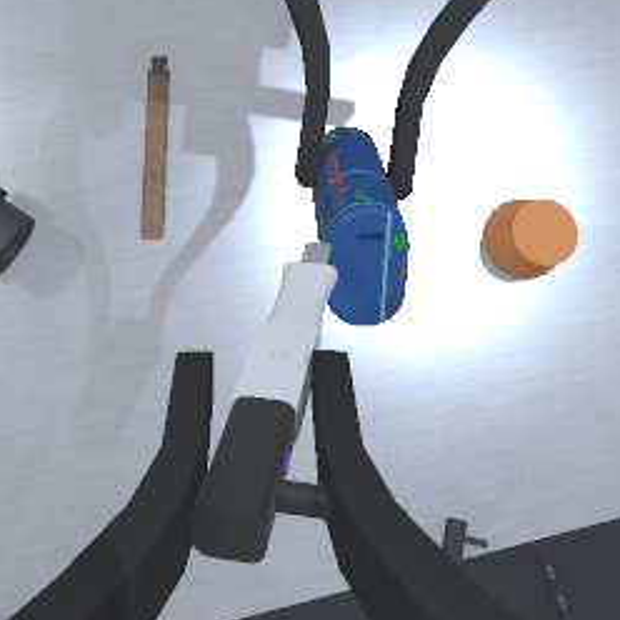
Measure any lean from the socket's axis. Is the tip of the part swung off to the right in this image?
Yes.
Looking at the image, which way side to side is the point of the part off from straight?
Right
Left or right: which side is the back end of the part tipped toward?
Left
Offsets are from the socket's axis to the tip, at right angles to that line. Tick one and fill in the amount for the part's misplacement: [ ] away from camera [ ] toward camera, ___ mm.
Toward camera, 1.9 mm
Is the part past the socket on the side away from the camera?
No
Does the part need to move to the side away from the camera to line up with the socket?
Yes
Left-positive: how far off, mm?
8.0 mm
